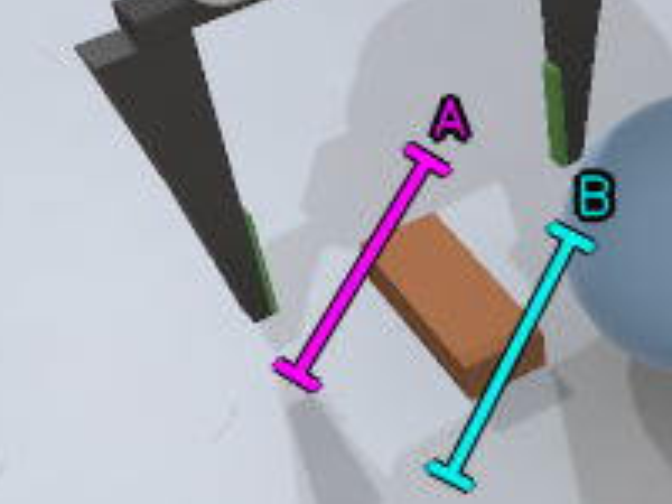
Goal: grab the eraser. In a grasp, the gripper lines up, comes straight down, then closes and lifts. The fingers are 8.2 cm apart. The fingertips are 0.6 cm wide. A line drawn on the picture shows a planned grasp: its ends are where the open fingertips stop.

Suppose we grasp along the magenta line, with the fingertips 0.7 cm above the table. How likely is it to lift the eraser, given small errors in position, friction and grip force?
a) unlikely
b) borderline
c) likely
a
